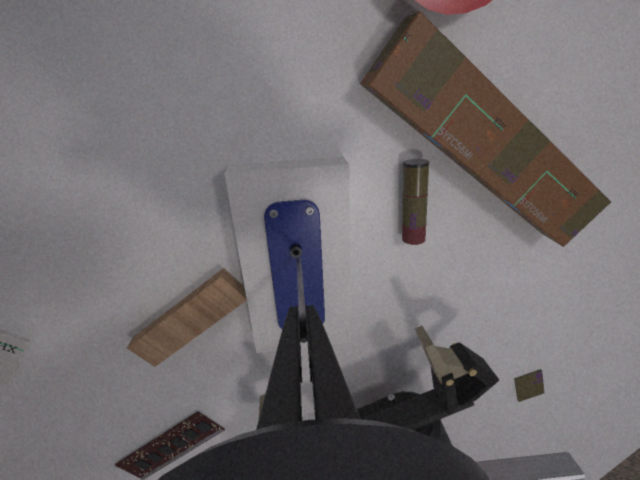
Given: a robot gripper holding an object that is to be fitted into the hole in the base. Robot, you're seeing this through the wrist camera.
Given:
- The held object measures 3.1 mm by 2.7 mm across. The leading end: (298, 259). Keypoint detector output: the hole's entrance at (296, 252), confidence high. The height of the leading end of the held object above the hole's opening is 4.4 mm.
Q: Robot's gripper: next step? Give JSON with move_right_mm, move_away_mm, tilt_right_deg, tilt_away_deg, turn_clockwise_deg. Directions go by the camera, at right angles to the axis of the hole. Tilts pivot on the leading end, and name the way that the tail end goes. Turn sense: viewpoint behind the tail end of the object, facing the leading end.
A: {"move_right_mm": -1.1, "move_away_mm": -1.9, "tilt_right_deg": 1, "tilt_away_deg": 0, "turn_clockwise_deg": -1}
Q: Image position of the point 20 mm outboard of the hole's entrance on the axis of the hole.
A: (297, 271)
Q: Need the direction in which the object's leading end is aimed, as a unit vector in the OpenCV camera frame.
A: [-0.09, -0.45, 0.89]
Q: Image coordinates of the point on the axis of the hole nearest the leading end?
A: (296, 256)
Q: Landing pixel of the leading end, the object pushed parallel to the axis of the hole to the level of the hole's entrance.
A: (298, 255)
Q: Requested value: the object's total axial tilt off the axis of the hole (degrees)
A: 1 degree
